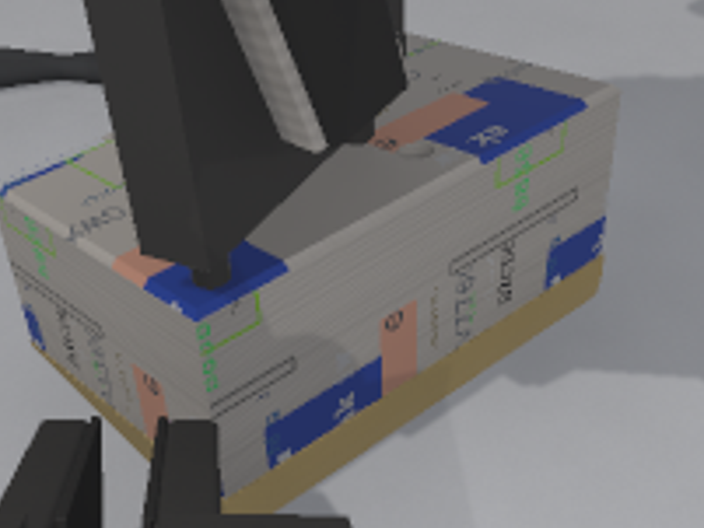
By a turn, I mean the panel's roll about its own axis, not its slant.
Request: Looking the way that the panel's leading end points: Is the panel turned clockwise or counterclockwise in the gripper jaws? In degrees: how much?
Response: counterclockwise, 20°

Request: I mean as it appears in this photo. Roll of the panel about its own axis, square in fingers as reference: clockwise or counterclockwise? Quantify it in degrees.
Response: counterclockwise, 20°
